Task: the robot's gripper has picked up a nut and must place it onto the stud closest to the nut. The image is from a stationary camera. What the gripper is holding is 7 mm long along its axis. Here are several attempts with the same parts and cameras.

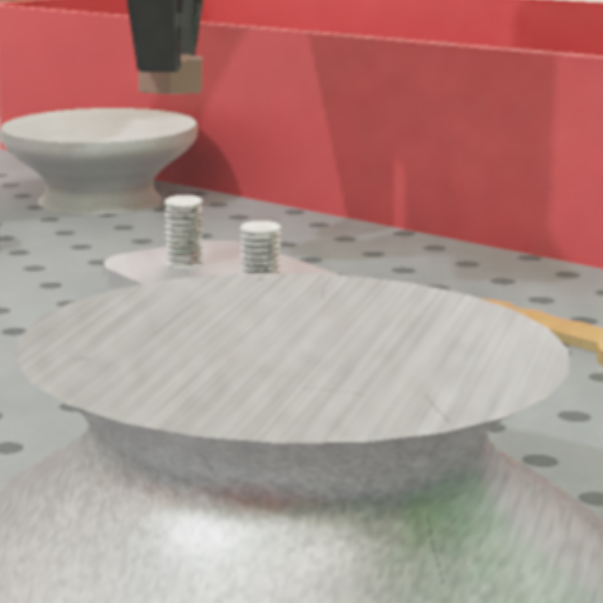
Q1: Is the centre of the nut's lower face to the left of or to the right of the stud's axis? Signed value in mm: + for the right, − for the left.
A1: -2.7
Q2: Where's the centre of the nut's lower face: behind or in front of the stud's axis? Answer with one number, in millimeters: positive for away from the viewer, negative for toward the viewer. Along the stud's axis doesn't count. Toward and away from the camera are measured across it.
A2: -2.3

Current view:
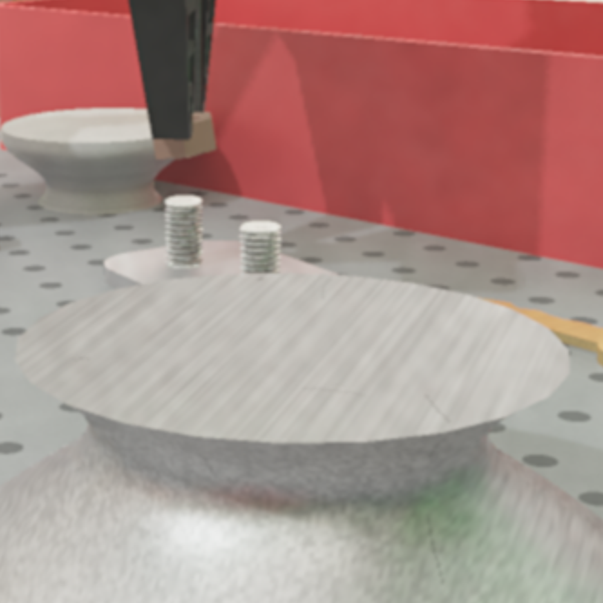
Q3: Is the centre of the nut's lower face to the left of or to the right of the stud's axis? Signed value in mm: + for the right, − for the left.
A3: 0.4
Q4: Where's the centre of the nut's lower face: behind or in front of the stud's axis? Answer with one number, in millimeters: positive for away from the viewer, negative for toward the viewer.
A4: 4.5

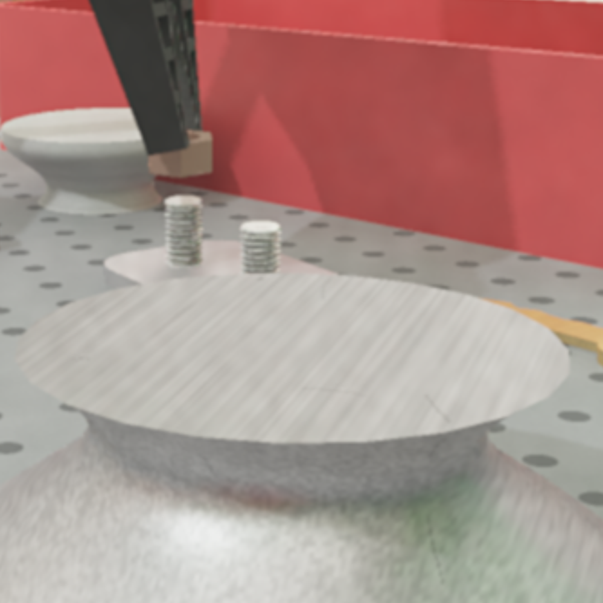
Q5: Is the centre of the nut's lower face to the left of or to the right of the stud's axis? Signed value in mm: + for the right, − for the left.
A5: -0.7
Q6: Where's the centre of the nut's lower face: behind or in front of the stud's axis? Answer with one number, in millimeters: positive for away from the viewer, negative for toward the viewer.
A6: -6.8

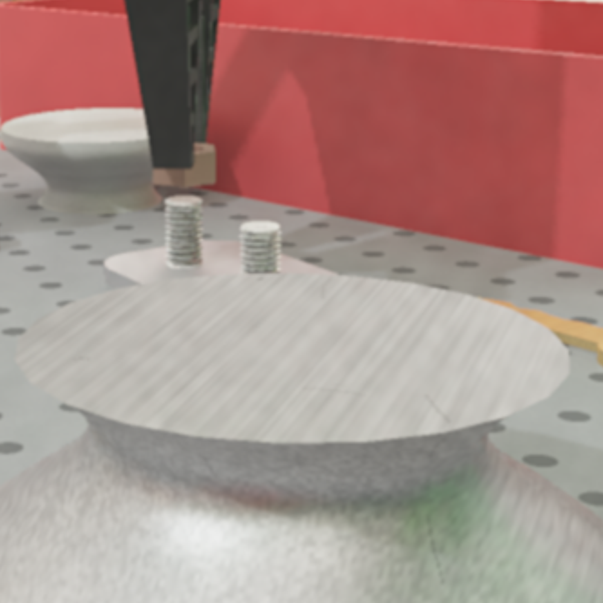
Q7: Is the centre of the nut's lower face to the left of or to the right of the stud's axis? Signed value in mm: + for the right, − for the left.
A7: 0.0
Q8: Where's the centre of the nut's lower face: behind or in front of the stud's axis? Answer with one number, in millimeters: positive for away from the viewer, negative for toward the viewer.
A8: 0.0
